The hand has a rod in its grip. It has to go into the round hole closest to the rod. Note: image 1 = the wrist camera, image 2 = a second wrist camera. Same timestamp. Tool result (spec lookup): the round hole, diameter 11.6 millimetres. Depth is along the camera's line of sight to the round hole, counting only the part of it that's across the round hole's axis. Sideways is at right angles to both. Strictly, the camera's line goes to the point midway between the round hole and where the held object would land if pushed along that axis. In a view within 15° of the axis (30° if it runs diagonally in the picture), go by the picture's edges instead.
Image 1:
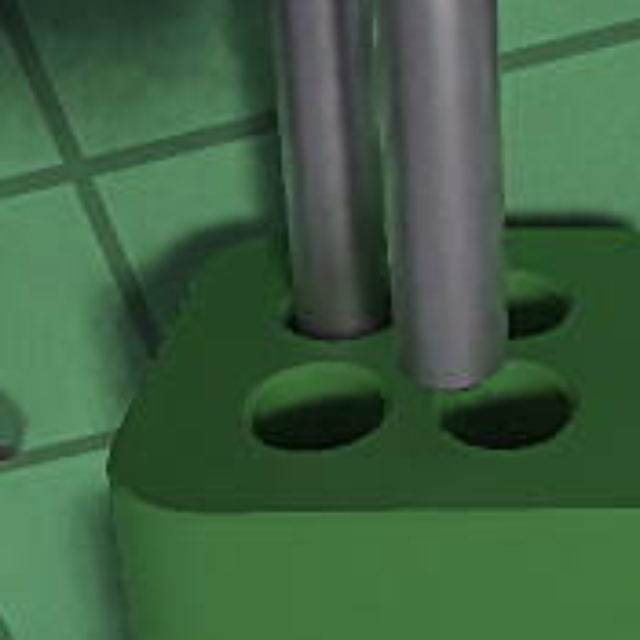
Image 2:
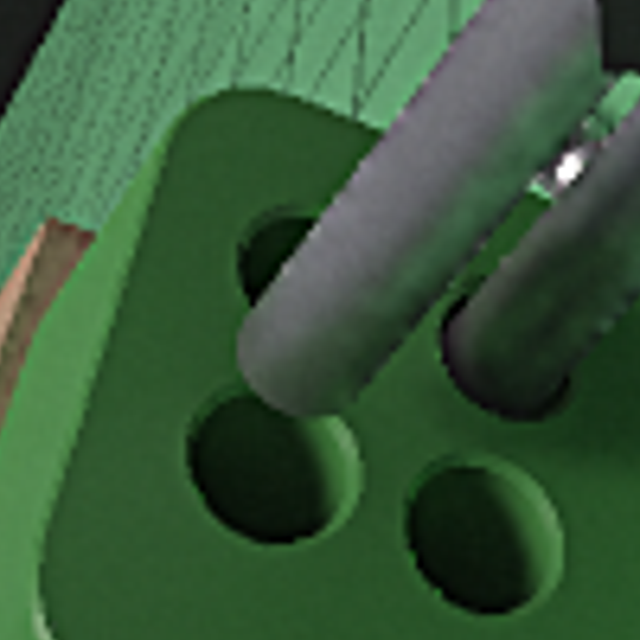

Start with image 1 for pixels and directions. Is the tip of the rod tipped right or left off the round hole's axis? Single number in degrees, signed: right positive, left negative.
1
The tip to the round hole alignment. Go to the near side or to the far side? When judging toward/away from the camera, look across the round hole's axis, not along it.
Far side
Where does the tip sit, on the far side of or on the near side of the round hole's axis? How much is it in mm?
Near side, 1.3 mm
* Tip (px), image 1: (452,368)
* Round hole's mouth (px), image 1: (505,402)
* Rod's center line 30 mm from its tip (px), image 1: (436,37)
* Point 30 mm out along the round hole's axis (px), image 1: (500,85)
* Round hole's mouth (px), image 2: (275,460)
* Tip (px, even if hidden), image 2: (294,367)
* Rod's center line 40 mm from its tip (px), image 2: (567,19)
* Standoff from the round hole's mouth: 4.6 mm
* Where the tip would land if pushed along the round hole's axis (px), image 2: (268,400)
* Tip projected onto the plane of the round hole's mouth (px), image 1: (454,413)
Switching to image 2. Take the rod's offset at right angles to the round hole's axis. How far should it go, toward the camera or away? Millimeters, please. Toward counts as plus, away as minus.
+3.6 mm
